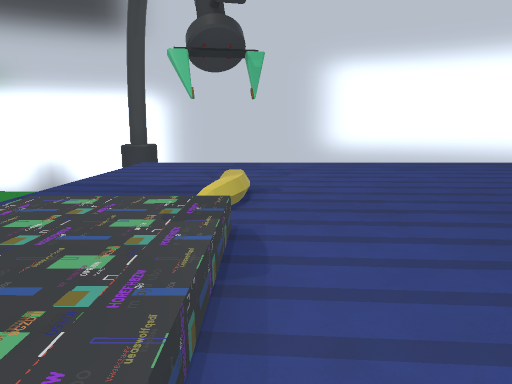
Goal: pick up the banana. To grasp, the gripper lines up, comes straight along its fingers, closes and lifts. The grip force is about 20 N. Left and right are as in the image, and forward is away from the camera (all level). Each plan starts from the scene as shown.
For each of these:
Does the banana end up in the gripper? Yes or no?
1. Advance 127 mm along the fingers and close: Yes
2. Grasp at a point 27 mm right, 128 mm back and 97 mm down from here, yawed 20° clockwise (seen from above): Yes
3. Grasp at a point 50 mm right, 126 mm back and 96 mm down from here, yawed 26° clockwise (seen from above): No
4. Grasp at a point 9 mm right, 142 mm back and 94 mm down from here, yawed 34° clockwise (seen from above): Yes
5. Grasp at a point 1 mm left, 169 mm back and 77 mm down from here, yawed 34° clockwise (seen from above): No
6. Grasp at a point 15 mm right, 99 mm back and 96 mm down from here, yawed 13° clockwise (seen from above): Yes
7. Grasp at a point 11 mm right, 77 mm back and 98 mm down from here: Yes
